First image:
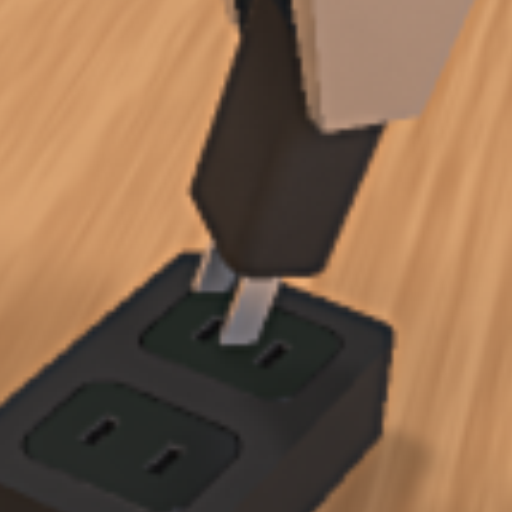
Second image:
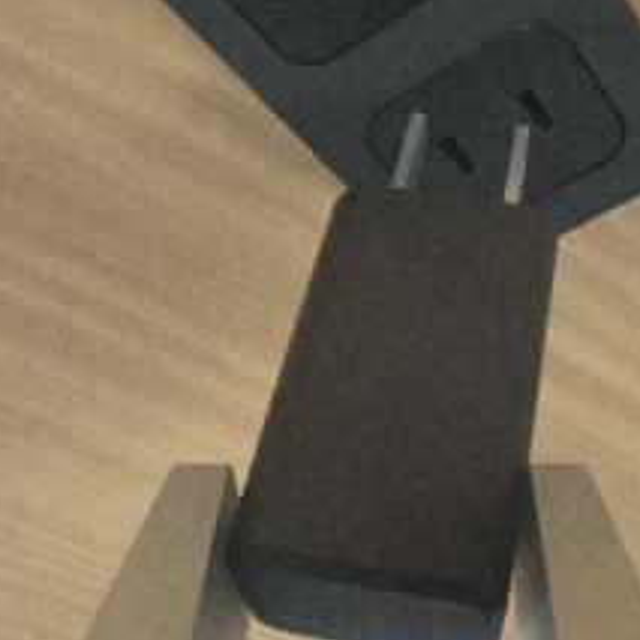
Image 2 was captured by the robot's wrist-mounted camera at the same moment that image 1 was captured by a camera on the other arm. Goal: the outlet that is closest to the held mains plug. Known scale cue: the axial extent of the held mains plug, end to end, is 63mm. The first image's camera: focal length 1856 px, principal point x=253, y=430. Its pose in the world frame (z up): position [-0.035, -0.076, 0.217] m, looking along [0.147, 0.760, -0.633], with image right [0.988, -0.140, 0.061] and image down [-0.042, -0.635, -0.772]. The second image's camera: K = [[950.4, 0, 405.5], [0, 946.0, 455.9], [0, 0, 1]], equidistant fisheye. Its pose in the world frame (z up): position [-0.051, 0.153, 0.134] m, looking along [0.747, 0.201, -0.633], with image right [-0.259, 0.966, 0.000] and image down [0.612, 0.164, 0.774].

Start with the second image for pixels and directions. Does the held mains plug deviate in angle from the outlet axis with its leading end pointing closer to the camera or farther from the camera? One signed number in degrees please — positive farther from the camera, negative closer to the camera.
-8
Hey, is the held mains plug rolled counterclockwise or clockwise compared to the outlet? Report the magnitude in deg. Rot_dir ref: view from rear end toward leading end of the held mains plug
clockwise, 36°
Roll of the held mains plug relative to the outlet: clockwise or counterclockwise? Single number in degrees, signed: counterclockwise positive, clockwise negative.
-36
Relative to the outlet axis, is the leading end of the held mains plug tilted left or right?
right
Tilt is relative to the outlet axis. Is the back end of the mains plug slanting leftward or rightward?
It slants leftward.
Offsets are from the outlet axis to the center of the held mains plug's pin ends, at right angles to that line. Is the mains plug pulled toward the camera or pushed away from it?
pulled
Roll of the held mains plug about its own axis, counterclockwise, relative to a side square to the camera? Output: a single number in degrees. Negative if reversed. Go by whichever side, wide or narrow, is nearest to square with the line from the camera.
7
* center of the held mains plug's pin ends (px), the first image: x=223, y=315
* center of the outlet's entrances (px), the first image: x=241, y=341
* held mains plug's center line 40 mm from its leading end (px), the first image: x=293, y=131
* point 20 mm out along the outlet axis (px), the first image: x=248, y=246
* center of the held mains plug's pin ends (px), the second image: x=470, y=135
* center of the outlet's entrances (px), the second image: x=497, y=134
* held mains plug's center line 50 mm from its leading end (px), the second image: x=391, y=489
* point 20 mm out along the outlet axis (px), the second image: x=509, y=221
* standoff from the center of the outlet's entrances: 9.9 mm
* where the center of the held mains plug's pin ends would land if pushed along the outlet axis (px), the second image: x=466, y=97
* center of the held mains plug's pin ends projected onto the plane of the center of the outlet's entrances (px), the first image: x=220, y=362
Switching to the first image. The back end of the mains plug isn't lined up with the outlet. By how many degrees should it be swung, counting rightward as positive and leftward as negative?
-13°
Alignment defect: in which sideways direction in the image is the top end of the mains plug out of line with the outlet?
Right
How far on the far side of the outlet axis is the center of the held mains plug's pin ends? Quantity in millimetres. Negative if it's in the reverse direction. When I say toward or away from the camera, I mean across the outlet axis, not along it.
-6.4
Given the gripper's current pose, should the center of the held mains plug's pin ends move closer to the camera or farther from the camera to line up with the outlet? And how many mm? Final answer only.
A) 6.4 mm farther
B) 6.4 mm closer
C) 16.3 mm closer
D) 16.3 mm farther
A
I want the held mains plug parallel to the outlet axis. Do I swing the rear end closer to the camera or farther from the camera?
farther
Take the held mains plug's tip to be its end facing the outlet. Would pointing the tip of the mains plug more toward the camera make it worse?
No
